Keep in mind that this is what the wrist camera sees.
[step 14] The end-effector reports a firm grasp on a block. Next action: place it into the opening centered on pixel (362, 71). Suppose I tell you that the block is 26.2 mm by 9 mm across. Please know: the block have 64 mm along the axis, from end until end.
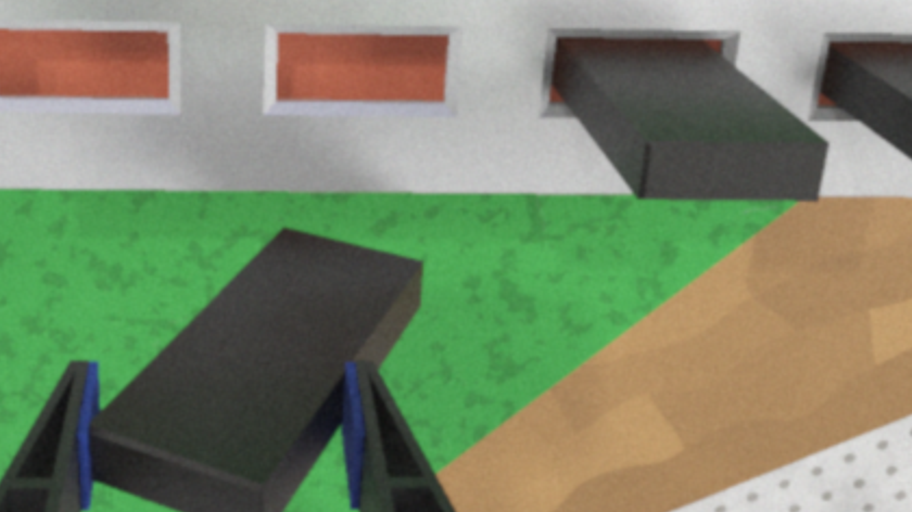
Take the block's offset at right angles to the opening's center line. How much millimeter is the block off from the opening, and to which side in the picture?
9.7 mm to the left
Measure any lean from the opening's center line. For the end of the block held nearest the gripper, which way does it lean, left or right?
left
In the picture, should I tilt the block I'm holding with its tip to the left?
Yes
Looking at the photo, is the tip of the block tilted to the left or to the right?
To the right.
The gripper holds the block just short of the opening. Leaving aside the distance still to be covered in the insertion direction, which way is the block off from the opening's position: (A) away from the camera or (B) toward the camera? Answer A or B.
A
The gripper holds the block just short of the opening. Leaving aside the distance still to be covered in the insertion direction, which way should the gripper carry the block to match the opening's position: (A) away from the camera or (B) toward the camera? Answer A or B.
B
